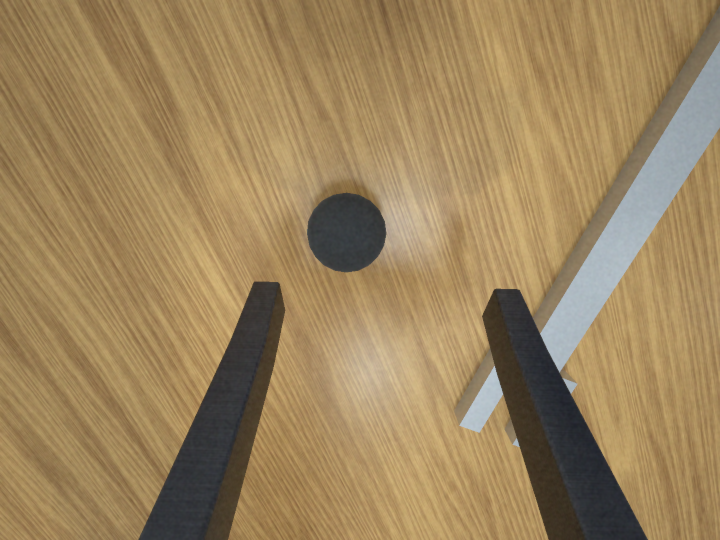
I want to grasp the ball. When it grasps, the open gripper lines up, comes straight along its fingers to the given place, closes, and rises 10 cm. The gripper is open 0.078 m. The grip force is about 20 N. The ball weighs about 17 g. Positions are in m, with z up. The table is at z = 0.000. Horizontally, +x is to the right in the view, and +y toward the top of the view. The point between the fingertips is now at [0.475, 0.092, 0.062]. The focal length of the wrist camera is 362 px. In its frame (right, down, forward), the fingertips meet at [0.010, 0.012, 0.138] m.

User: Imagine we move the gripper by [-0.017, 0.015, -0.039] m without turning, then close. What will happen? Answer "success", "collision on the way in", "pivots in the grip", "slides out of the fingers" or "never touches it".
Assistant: success
